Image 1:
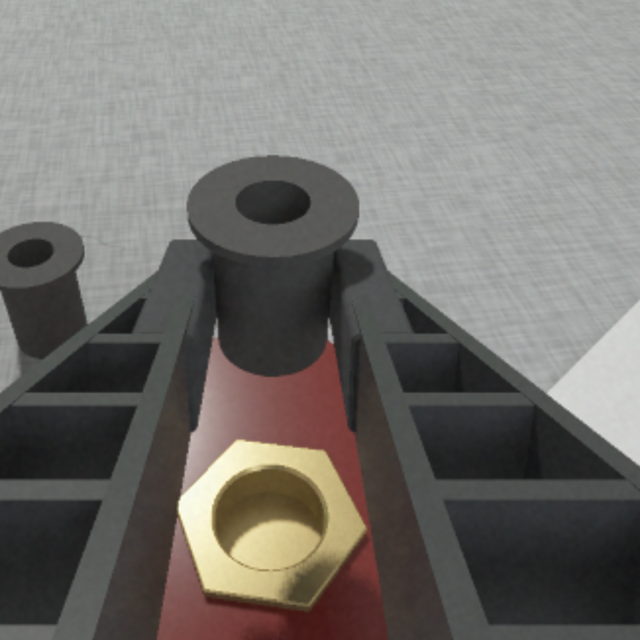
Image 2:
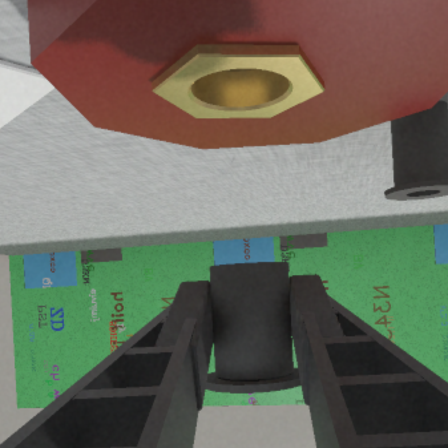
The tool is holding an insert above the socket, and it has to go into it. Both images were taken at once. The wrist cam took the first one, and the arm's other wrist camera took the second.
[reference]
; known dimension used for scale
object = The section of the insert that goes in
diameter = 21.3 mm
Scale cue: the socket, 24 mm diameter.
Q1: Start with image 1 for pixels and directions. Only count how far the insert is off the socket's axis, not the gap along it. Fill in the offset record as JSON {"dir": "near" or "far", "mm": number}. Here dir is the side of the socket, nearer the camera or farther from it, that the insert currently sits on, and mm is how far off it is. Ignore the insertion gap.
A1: {"dir": "far", "mm": 14}

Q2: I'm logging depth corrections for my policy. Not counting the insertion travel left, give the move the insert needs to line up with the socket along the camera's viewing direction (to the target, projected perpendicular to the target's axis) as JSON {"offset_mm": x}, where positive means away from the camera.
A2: {"offset_mm": -14}

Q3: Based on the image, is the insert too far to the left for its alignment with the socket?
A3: No

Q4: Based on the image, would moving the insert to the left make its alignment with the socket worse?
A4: No
